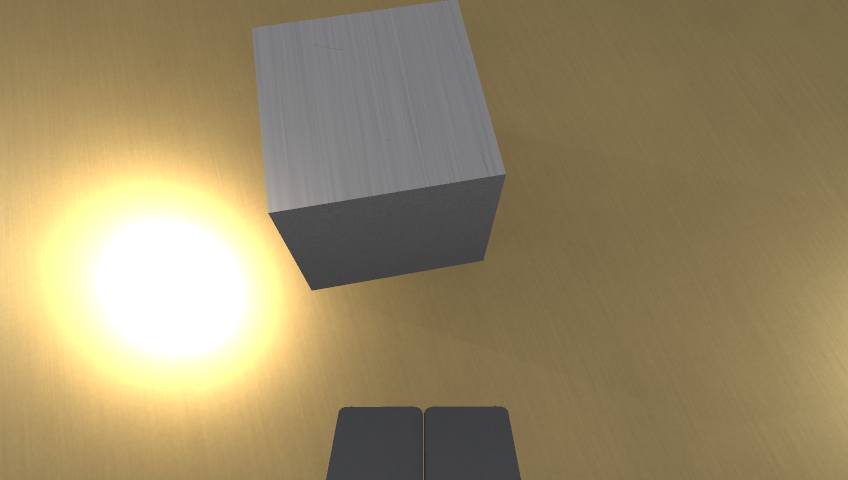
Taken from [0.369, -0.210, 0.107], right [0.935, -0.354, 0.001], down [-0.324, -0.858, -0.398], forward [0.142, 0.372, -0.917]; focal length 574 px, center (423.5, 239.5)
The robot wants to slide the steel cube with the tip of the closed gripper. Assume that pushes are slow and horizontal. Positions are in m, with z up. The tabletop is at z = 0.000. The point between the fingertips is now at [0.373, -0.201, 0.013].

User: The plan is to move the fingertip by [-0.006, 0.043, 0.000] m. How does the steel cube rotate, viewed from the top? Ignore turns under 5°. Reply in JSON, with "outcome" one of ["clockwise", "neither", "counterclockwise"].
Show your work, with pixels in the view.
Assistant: The push goes from [423, 420] to [310, 206].
In the view, it goes mostly up.
The center of mass is at [379, 155]. Projected to the push's height, it's at [380, 167].
The push's line passes left of the center of mass.
Pushing up, left of the center of mass, turns it clockwise.
Answer: {"outcome": "clockwise"}
